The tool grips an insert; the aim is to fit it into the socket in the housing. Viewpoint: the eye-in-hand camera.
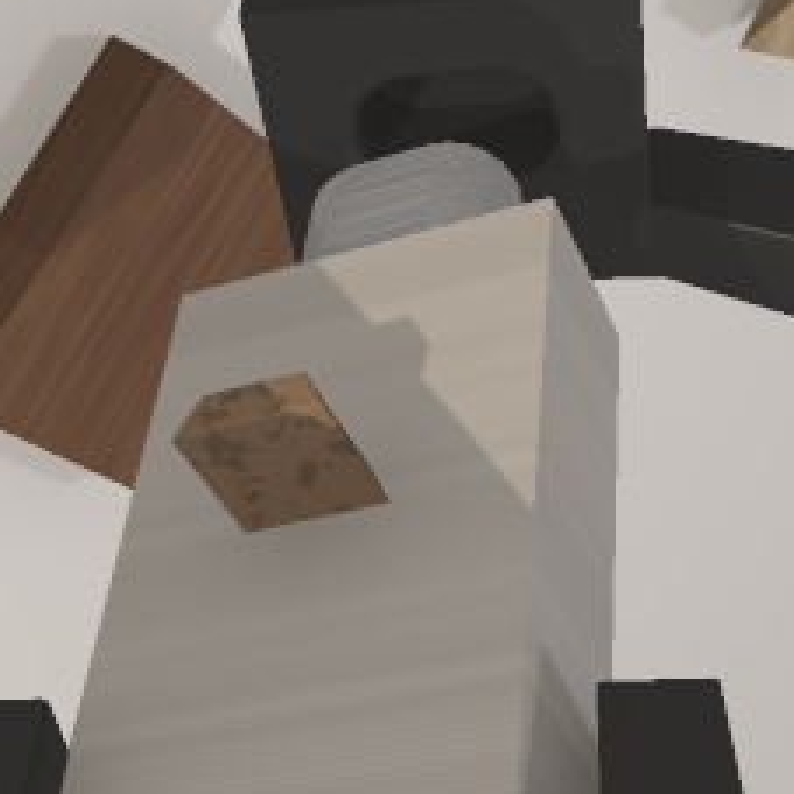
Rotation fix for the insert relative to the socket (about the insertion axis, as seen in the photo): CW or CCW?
CW
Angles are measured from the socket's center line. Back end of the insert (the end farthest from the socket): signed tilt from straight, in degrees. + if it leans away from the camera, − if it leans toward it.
4°
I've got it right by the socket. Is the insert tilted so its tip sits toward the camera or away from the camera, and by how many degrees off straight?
Tip toward the camera, 4°
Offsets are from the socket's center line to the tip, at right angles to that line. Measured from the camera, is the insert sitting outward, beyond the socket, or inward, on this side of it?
Inward
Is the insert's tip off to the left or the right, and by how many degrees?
The right, 2°
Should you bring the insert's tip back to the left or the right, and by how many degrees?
The left, 2°
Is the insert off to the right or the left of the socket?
It's off to the left.
